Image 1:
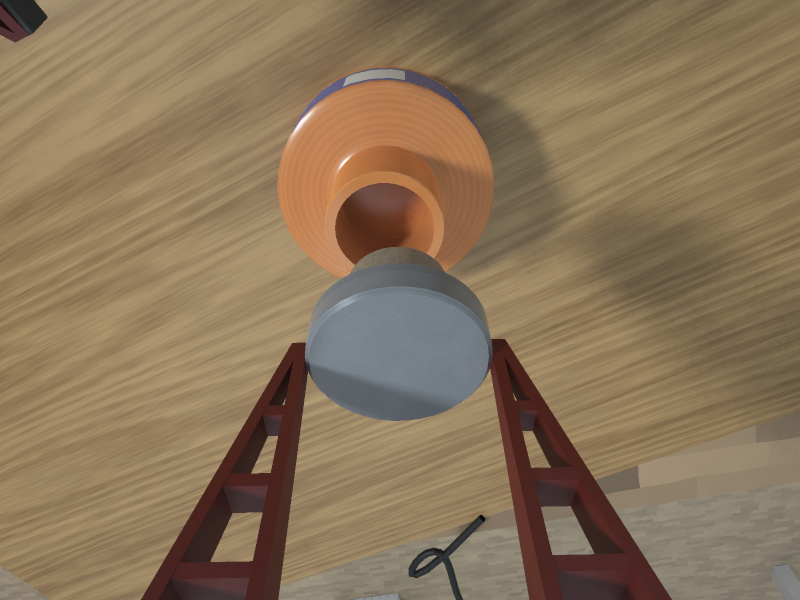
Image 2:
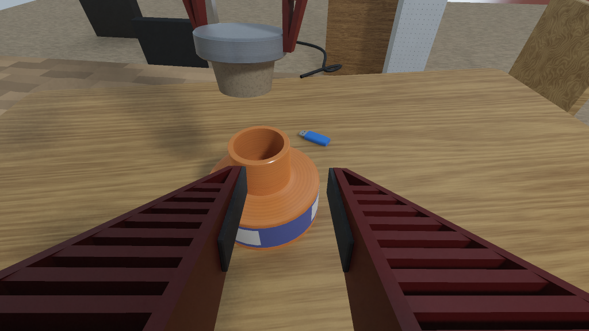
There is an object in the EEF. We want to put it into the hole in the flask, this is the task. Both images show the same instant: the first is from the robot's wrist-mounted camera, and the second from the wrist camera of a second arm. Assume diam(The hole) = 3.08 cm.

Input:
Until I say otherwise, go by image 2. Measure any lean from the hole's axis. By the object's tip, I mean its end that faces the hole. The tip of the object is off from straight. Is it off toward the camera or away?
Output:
toward
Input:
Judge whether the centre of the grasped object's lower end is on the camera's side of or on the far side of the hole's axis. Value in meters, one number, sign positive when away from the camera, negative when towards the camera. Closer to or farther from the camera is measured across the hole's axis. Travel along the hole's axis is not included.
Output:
0.0029
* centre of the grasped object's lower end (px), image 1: [397, 289]
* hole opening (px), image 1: [384, 230]
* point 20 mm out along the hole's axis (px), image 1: [383, 260]
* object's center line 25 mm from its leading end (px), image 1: [398, 357]
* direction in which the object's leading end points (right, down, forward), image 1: [-0.01, -0.63, 0.77]
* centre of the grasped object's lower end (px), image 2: [245, 88]
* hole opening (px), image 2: [258, 143]
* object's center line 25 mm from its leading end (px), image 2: [241, 34]
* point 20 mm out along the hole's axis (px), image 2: [254, 114]
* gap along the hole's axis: 0.0345 m
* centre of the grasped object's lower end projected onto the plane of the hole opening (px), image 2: [253, 140]
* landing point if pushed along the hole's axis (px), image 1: [397, 233]
